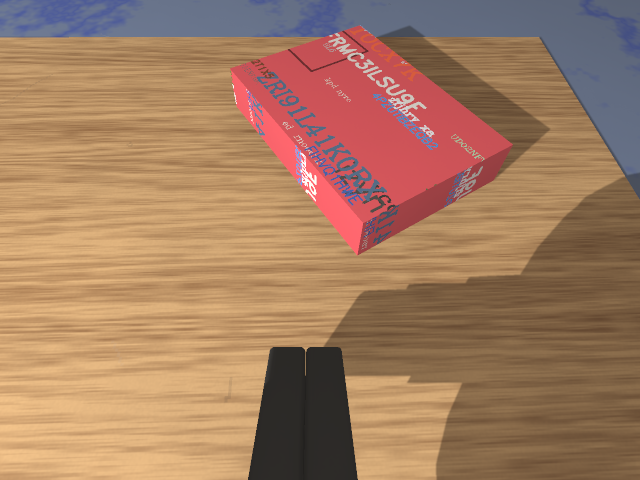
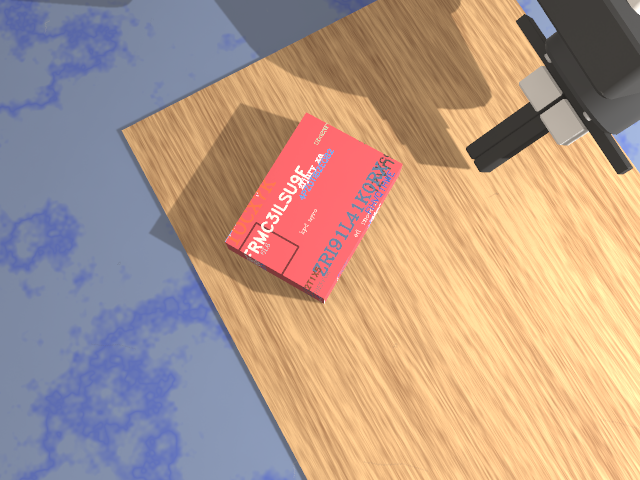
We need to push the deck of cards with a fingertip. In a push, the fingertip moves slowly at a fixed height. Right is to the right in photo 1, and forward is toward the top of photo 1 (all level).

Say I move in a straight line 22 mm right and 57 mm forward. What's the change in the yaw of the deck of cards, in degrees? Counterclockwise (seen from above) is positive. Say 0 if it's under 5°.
8

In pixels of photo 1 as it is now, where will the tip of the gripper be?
[378, 188]

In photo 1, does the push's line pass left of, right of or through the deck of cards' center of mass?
Right of it
